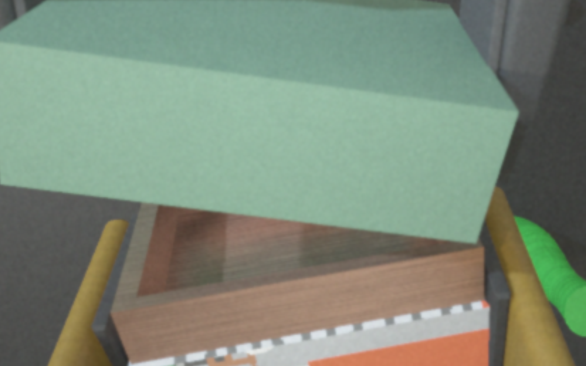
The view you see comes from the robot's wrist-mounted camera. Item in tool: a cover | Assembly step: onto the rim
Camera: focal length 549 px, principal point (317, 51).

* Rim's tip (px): (292, 202)
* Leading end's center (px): (259, 133)
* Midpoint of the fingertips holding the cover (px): (268, 93)
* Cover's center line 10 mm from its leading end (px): (266, 73)
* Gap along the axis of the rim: 14 mm
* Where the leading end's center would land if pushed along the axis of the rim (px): (274, 207)
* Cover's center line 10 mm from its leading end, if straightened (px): (247, 74)

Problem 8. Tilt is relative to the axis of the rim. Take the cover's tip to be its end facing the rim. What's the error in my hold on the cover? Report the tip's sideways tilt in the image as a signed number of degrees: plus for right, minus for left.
-15°

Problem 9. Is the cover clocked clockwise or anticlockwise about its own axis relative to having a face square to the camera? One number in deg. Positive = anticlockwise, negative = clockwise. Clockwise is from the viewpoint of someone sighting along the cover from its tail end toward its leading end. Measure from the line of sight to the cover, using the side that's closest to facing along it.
-3

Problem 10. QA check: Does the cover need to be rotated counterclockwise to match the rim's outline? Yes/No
Yes

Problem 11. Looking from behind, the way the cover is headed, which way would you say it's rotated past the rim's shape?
Clockwise.

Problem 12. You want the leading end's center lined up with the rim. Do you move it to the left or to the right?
Right
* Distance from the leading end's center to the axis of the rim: 3 mm
